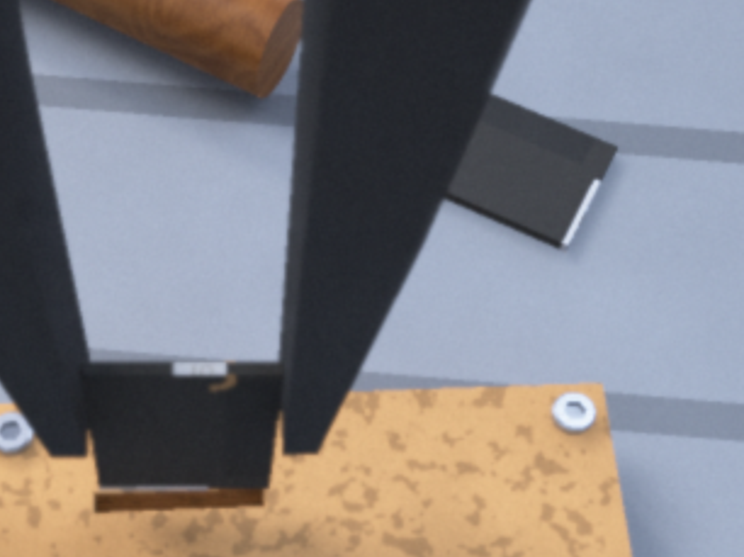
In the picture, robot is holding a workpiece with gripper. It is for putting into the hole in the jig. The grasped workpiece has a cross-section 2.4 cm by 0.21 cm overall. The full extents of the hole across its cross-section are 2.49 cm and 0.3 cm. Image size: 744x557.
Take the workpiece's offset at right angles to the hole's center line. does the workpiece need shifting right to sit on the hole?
no
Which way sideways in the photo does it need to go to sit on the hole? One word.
left
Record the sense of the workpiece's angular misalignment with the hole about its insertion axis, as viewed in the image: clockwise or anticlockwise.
clockwise
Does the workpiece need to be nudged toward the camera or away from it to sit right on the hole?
Away from it
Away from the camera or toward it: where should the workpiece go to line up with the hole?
Away from it
